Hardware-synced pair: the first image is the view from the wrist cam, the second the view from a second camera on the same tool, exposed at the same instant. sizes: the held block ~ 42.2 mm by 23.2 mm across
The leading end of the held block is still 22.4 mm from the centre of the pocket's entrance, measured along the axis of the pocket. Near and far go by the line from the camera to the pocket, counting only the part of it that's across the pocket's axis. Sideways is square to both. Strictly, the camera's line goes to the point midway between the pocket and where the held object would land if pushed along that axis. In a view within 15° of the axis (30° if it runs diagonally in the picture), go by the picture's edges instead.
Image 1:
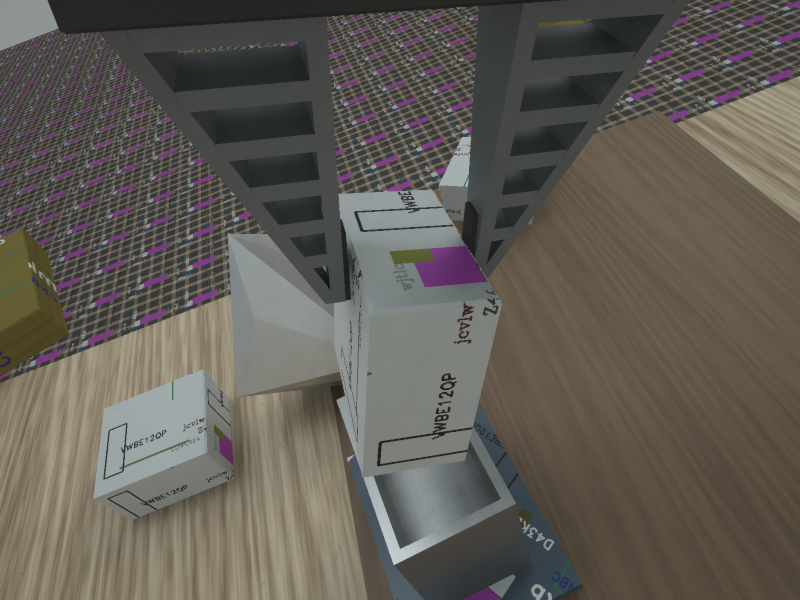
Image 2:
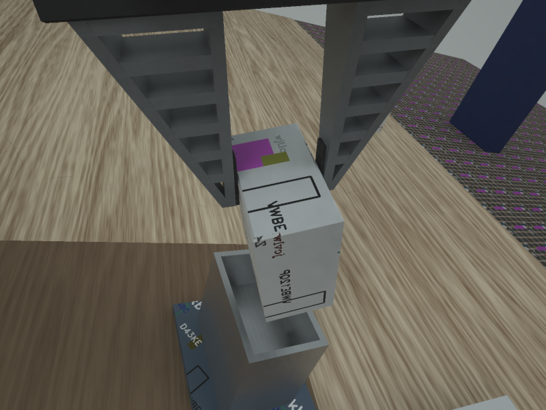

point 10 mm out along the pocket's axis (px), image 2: (273, 280)
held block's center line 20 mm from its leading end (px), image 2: (281, 230)
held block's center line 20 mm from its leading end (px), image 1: (398, 339)
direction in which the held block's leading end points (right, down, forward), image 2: [0.06, 0.66, 0.75]
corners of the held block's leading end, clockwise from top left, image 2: (245, 227), (297, 216), (330, 304), (267, 320)

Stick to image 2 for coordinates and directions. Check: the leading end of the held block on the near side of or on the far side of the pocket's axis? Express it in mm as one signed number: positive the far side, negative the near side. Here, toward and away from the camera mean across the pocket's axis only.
-1.6
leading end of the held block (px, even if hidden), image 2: (284, 262)
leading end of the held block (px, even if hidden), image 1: (392, 398)

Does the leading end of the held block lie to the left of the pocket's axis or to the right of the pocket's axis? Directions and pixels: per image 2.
right

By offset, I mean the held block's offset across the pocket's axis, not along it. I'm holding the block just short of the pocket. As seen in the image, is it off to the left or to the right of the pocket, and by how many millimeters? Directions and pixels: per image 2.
To the right, 1.2 mm
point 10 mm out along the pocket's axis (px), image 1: (407, 428)

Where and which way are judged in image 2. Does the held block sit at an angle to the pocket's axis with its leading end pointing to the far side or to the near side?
far side

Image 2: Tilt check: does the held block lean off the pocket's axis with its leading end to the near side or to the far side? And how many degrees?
16 degrees to the far side

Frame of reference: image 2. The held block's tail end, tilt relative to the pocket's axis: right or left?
left
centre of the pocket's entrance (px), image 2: (267, 295)

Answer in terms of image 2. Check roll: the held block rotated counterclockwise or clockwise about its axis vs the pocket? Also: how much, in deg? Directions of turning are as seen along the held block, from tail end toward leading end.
6 degrees clockwise

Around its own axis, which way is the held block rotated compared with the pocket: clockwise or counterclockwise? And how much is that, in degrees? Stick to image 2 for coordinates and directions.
6 degrees clockwise
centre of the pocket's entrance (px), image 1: (416, 446)
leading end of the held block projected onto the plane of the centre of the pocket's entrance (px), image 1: (413, 440)
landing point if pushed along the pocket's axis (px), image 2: (268, 299)
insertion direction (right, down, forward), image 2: [-0.26, 0.76, 0.60]

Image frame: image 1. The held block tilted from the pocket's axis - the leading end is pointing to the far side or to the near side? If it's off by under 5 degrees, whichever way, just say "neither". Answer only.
neither
